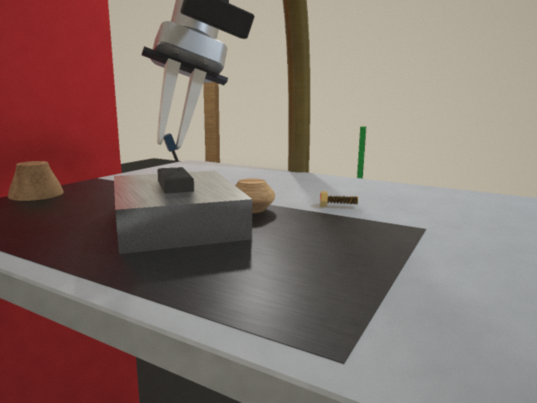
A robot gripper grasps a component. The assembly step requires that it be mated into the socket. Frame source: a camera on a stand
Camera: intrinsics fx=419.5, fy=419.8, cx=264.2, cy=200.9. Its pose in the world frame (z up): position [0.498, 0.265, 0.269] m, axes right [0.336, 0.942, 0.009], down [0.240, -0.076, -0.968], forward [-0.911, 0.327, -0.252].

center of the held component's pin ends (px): (177, 160)
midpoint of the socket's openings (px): (178, 169)
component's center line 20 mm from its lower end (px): (170, 144)
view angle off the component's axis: 81°
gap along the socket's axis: 11 mm
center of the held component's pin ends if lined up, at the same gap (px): (178, 160)
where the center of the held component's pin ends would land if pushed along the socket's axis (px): (177, 170)
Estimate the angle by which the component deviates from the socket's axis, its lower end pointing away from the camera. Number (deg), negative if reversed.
+1
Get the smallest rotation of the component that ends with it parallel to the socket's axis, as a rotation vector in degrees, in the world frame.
[-19, 2, 0]
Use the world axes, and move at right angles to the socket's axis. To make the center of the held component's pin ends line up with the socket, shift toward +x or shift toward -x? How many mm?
Unclear from this view: somewhere between 18 mm -x and 3 mm +x. I'd look again from closer, or from another side.
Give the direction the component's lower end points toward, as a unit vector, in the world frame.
[0.03, 0.32, -0.95]
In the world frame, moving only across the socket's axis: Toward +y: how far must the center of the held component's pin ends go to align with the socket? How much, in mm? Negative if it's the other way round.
+1
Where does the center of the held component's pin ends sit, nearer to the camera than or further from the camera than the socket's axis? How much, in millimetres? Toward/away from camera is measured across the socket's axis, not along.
Unclear from this view: probably between 13 mm nearer and 13 mm further. I'd look again from closer, or from another side.
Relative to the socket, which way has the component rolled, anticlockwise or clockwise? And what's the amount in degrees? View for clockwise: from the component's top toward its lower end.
Unclear from this view: probably between 17° clockwise and 29° anticlockwise. I'd look again from closer, or from another side.
